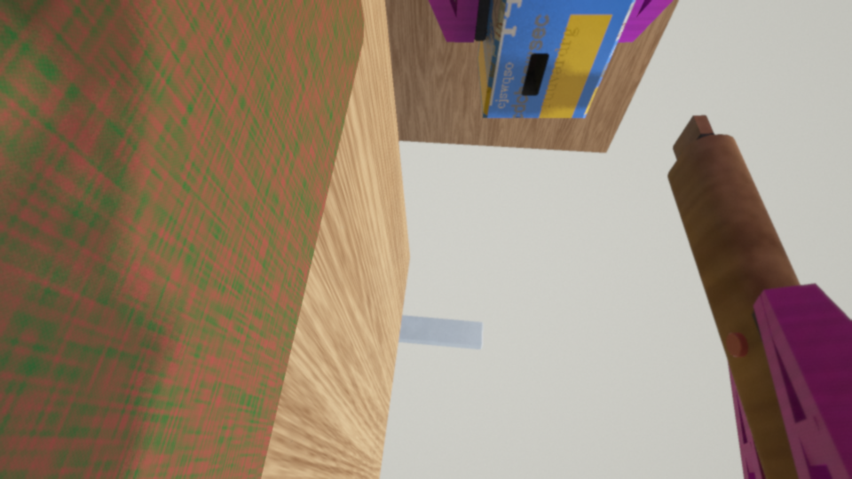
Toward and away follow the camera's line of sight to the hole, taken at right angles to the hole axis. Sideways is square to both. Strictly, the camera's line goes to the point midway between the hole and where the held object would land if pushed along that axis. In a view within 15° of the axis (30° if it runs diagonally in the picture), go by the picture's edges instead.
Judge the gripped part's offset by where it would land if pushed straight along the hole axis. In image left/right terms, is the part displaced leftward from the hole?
No
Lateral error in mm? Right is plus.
17.2 mm
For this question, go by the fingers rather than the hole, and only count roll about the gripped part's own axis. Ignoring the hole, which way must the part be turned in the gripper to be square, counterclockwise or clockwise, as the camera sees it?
It must be turned counterclockwise in the gripper.
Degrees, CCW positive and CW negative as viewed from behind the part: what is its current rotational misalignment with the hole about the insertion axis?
3°
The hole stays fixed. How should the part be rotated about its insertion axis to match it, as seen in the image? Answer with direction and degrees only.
clockwise 3 degrees
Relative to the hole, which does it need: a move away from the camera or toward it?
toward
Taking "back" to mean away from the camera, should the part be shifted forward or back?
forward
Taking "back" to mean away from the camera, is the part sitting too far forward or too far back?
too far back
